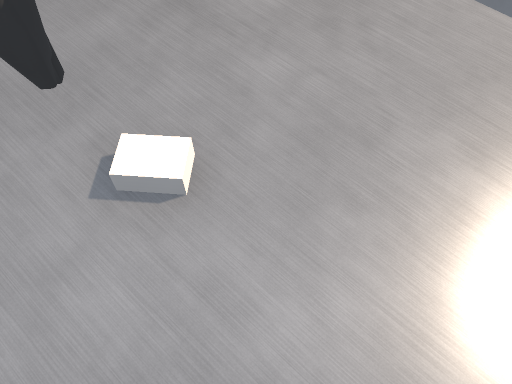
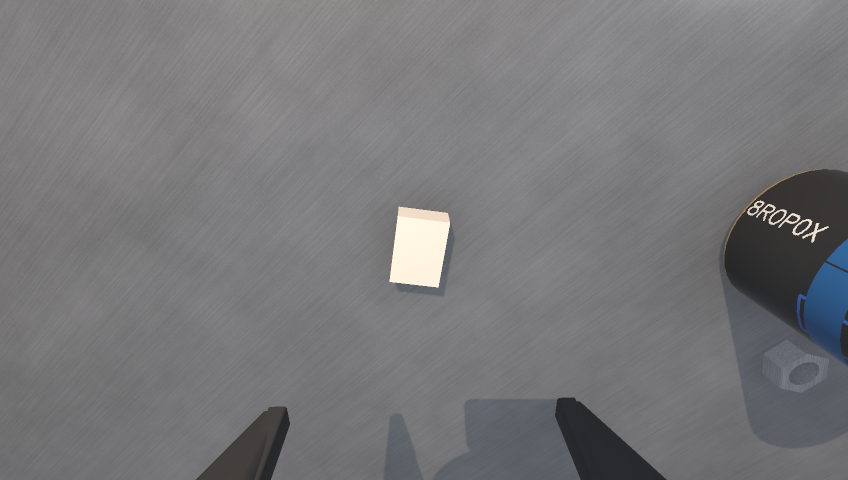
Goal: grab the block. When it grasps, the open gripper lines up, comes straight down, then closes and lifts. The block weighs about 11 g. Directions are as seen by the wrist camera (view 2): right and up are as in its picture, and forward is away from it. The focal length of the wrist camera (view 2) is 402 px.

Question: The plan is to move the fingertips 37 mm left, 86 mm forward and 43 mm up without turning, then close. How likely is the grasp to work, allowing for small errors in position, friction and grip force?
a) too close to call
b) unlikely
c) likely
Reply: b

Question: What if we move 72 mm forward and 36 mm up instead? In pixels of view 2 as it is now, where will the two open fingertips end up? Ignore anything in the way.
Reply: [341, 269] and [504, 265]

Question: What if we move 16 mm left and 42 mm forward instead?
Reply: [284, 367] and [478, 361]

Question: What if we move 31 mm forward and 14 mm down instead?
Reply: [318, 415] and [527, 408]

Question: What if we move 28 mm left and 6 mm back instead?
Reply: [178, 425] and [461, 416]

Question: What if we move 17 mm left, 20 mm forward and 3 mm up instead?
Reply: [256, 379] and [484, 372]

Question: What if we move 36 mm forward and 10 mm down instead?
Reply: [321, 399] and [524, 393]

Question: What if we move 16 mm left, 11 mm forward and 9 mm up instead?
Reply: [247, 372] and [491, 365]
